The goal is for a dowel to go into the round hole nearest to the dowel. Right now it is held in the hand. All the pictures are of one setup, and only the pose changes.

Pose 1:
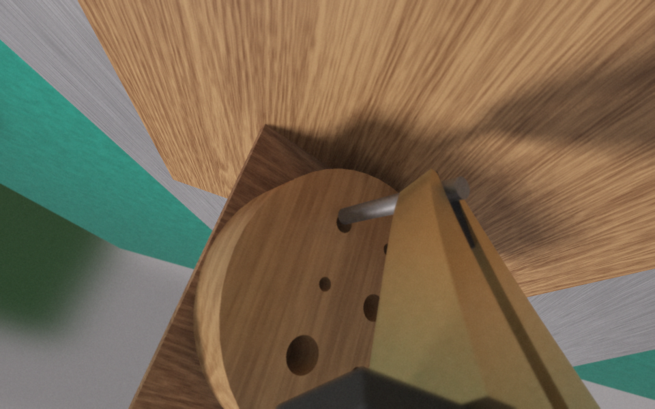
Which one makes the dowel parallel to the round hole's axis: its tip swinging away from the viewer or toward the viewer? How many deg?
0°
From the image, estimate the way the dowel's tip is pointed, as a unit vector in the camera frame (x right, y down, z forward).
[-0.58, 0.17, 0.80]
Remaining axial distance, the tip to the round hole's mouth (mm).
1.7 mm

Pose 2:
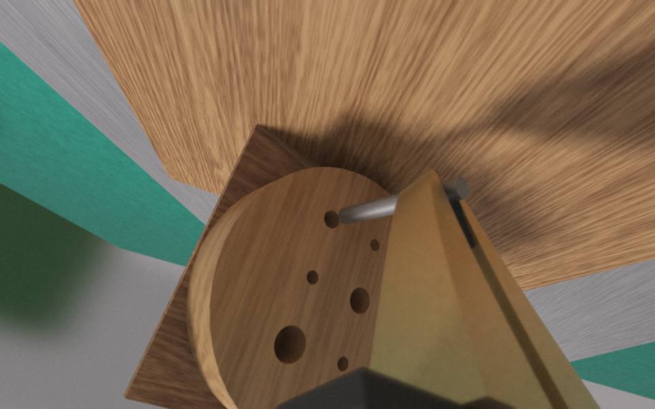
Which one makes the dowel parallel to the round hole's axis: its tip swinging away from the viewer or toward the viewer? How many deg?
0°
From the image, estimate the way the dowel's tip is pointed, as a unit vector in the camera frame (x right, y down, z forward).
[-0.58, 0.17, 0.80]
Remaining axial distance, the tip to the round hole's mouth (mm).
11.8 mm

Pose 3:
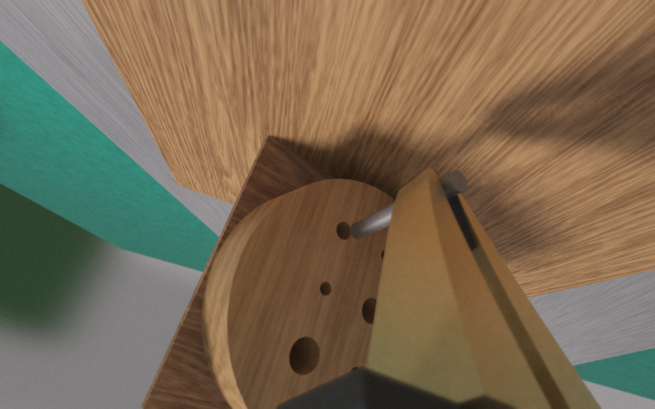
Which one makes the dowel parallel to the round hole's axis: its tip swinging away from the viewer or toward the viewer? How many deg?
Toward, 5°
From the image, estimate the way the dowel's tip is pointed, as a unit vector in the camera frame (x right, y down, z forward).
[-0.46, 0.32, 0.83]
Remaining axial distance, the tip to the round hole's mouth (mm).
12.5 mm

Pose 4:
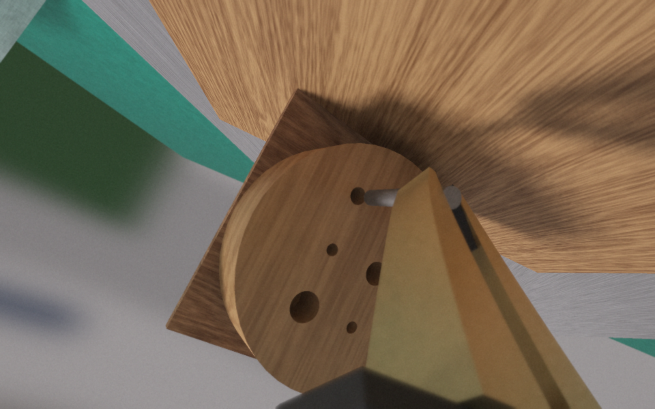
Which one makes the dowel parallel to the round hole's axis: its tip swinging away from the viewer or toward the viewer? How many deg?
Toward, 10°
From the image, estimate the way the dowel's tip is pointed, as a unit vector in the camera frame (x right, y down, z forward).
[-0.30, -0.02, 0.95]
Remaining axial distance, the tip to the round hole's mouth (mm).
8.2 mm

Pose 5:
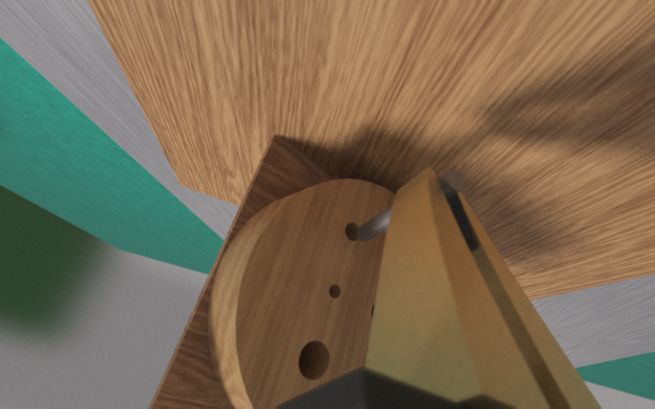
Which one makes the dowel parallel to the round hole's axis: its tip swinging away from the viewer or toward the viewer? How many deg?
Toward, 9°
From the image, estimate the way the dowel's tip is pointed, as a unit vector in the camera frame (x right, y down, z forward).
[-0.40, 0.35, 0.85]
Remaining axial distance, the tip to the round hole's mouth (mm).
7.0 mm

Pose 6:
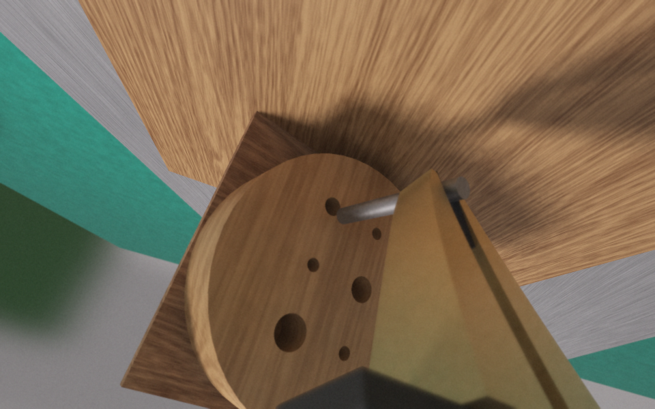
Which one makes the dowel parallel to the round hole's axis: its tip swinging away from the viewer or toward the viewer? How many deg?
Away, 1°
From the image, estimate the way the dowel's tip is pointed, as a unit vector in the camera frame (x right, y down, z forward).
[-0.59, 0.17, 0.79]
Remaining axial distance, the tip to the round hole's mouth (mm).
7.1 mm

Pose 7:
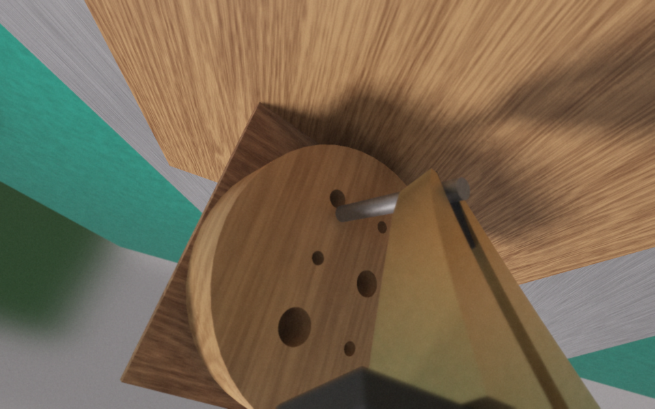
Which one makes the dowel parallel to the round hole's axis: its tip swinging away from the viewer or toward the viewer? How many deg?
Away, 2°
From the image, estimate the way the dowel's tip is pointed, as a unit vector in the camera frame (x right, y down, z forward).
[-0.60, 0.15, 0.78]
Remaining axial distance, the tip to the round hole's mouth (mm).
1.3 mm

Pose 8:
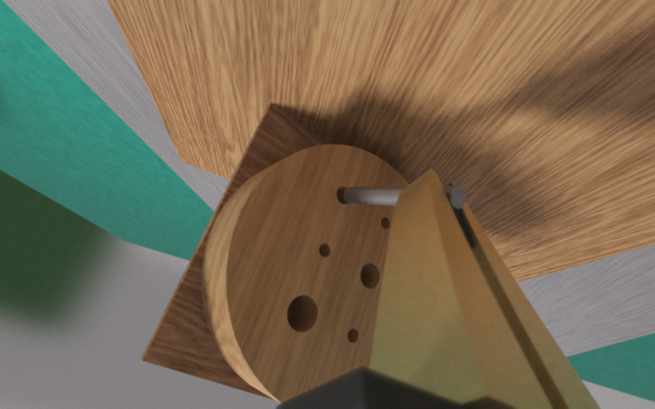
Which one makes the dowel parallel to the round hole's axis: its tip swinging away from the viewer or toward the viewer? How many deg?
Toward, 7°
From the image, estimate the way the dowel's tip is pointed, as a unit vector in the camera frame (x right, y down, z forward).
[-0.51, -0.03, 0.86]
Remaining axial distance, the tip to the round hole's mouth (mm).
9.2 mm
